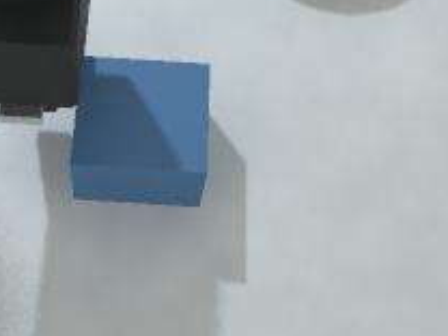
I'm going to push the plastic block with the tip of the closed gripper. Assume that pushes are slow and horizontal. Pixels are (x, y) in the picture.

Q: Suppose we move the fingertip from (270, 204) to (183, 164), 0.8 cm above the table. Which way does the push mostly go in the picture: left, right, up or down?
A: left

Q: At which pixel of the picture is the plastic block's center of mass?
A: (141, 132)

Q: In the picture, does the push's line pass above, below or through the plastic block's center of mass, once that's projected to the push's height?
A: Through it

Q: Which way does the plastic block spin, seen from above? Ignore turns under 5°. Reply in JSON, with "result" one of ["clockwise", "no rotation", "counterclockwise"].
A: {"result": "no rotation"}
